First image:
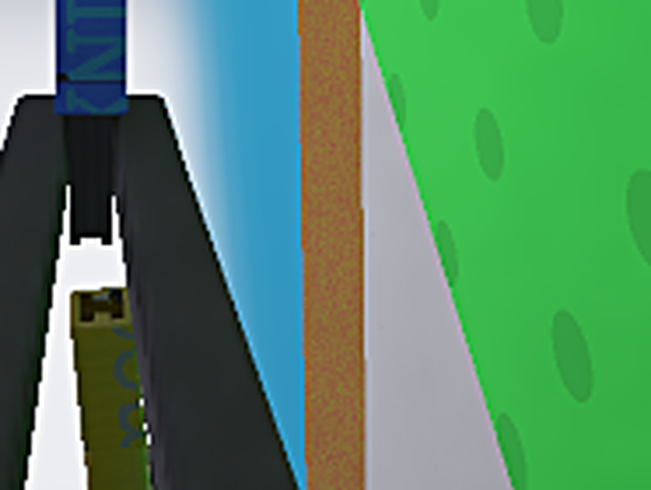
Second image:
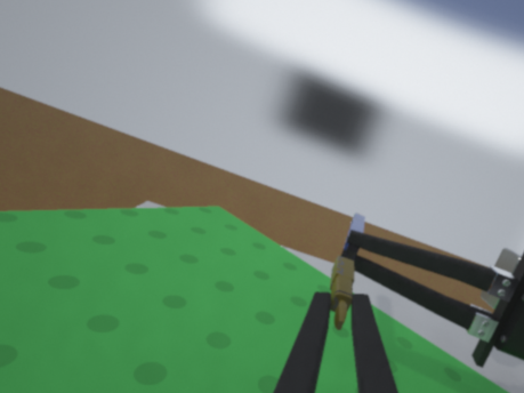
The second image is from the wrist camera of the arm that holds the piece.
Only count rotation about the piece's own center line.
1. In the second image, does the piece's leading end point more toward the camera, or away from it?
Away
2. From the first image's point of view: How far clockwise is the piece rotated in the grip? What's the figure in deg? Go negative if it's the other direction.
-18.8
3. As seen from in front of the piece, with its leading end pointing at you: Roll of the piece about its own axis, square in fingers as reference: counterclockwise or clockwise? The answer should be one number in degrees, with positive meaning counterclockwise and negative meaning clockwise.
18.8
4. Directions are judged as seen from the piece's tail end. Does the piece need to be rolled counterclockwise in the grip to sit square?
Yes
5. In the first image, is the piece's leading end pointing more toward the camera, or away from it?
Toward
